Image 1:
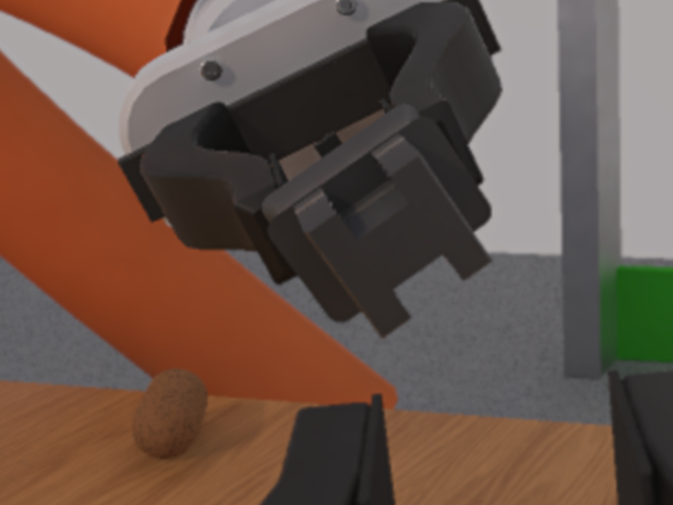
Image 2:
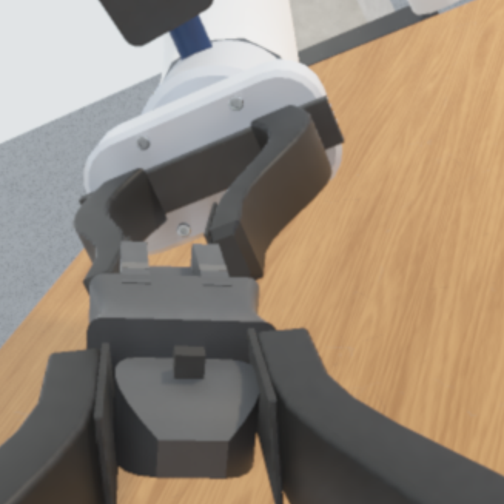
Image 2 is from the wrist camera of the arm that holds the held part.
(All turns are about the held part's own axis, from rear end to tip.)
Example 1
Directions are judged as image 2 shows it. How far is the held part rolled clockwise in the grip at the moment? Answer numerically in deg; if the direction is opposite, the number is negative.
8.4
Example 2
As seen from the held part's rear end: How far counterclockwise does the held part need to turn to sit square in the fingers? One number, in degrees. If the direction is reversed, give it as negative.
8.4
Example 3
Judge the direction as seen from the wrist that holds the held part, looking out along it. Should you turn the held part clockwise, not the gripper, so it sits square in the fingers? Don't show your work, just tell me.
no
